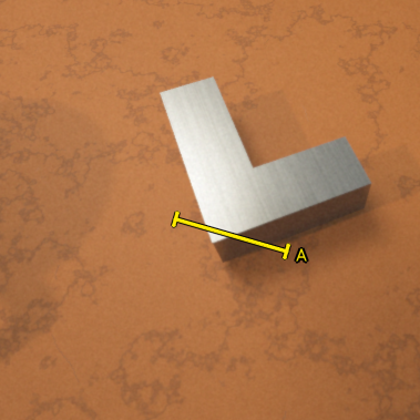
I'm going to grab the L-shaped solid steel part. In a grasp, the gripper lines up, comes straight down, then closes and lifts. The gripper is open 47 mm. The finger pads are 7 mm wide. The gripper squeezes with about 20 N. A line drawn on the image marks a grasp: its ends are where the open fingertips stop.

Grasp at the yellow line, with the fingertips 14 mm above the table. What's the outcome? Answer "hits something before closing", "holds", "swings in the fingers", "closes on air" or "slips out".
slips out
